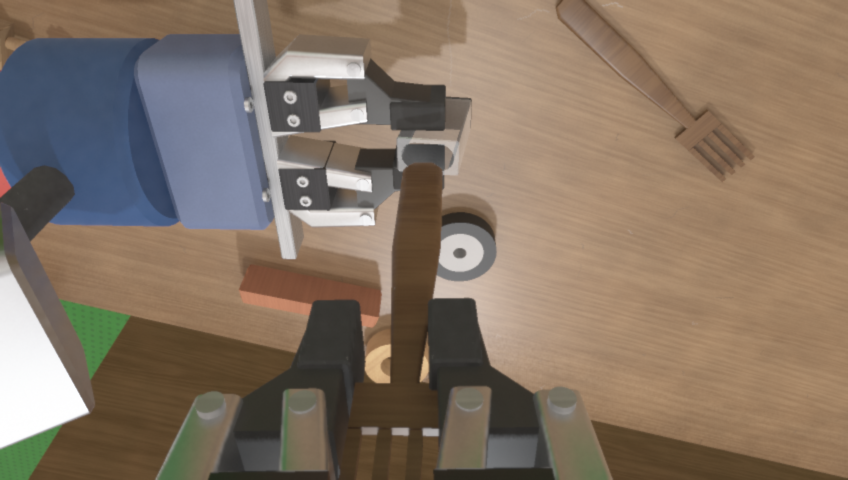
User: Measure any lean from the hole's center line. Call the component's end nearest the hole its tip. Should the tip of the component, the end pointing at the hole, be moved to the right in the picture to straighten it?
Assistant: Yes
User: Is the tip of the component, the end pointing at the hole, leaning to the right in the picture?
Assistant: No
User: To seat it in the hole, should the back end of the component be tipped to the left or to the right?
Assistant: left
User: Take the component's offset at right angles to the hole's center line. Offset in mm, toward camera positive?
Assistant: 3.7 mm
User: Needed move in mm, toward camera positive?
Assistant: -3.7 mm
